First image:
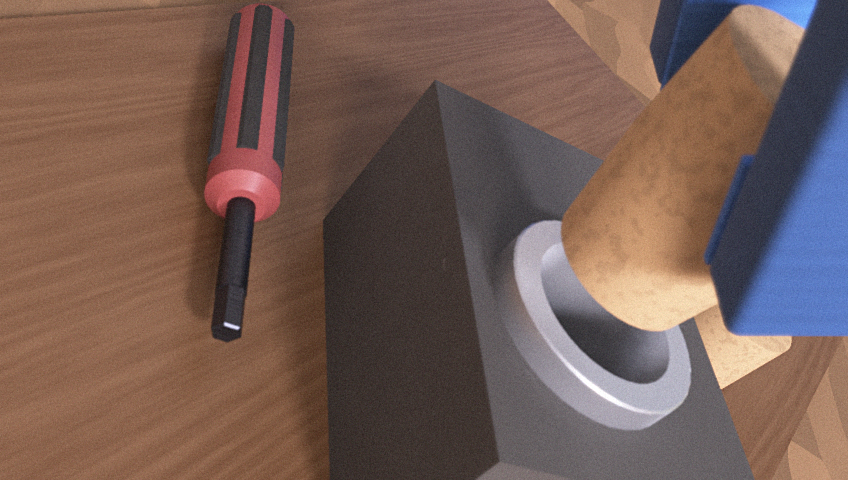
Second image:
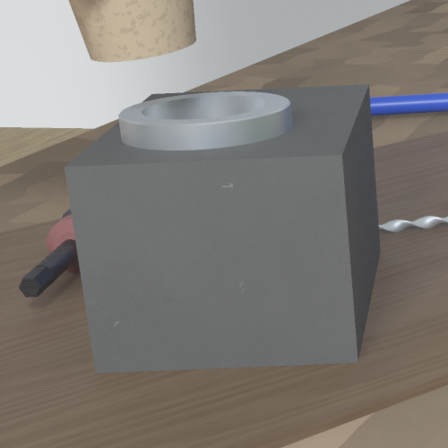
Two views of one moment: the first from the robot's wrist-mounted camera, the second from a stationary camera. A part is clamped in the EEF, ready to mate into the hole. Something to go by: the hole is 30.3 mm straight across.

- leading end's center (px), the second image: (143,48)
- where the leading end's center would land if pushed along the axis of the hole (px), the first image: (562,315)
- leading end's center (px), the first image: (624,262)
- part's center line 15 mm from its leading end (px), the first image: (689,207)
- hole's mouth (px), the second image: (204,106)
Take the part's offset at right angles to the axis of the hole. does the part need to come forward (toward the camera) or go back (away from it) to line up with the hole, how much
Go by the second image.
back, 2.5 mm
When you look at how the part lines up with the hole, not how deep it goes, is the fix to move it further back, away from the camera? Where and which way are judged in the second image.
Yes
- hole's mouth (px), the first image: (606,310)
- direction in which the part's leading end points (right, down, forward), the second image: [0.12, 0.90, 0.41]
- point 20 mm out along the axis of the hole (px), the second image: (195,23)
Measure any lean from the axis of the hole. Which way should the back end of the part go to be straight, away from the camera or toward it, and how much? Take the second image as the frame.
Away from the camera, 3 degrees.
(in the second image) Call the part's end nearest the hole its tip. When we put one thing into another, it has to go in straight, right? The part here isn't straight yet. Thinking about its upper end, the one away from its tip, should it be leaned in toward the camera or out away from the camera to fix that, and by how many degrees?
Out away from the camera, 3 degrees.
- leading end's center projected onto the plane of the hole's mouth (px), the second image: (151,113)
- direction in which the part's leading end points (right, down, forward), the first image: [-0.49, 0.57, 0.66]
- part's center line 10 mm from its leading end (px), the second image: (134,5)
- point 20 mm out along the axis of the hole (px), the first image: (687,244)
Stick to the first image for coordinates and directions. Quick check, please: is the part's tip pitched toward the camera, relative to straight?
No
